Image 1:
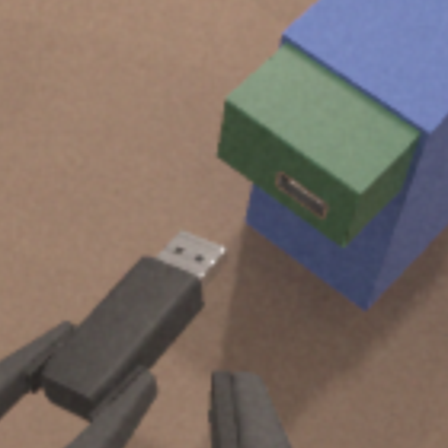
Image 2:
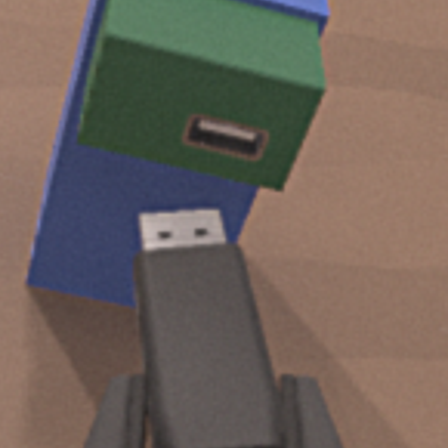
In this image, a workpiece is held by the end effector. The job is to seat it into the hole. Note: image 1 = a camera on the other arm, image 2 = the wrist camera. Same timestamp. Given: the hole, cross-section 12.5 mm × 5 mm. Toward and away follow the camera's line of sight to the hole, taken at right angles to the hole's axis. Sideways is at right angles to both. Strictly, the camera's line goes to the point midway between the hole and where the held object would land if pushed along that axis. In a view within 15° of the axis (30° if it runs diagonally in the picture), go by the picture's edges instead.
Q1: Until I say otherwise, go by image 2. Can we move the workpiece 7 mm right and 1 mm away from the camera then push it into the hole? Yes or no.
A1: No. Tilt the workpiece's rear end 7° left and 4° away from the camera, pivoting on its leading end. Roll it 17° clockwise, as seen from its rear end. Then make that move, and push it straight in.
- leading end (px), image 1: [204, 245]
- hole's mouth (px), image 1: [301, 194]
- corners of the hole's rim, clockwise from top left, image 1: [280, 172], [325, 204], [322, 217], [278, 185]
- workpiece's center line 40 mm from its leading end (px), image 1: [96, 367]
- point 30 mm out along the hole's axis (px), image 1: [214, 279]
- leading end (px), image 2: [179, 223]
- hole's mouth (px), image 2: [225, 137]
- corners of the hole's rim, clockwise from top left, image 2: [194, 116], [265, 134], [256, 157], [186, 140]
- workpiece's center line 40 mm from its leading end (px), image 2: [214, 413]
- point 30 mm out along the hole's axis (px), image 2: [227, 253]
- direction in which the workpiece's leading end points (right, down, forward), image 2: [-0.13, -0.59, 0.80]
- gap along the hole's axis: 25 mm
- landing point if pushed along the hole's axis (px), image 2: [182, 130]
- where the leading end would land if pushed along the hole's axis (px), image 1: [275, 178]

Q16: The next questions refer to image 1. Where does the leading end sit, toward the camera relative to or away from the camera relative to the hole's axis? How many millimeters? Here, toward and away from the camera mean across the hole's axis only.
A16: away, 3 mm

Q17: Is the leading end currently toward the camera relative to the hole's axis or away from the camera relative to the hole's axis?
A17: away

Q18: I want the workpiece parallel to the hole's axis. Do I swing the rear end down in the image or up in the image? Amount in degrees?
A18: up, 4°

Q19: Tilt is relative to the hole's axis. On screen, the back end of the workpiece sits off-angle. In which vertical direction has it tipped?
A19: Down
